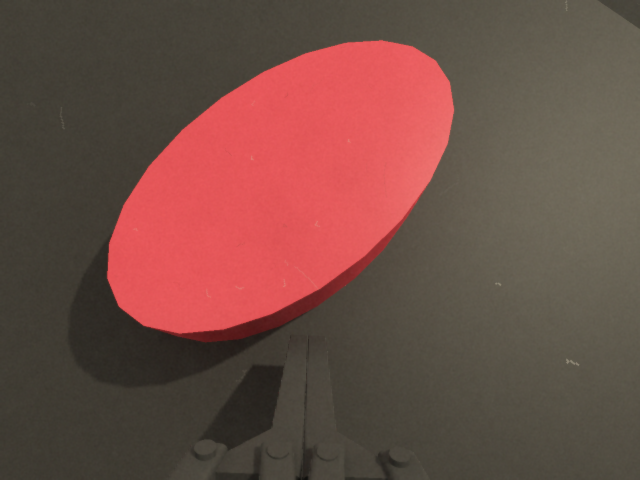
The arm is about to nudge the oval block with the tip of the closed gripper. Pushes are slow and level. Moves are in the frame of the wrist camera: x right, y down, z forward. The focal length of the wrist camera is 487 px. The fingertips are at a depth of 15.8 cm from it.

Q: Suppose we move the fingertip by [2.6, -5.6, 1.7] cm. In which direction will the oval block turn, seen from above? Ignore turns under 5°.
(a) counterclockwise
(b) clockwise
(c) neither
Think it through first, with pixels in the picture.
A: The push goes from [306, 366] to [381, 196].
In the picture, it goes mostly up.
The center of mass is at [291, 194]. Projected to the push's height, it's at [292, 198].
The push's line passes right of the center of mass.
Pushing up, right of the center of mass, turns it counterclockwise.
Answer: a
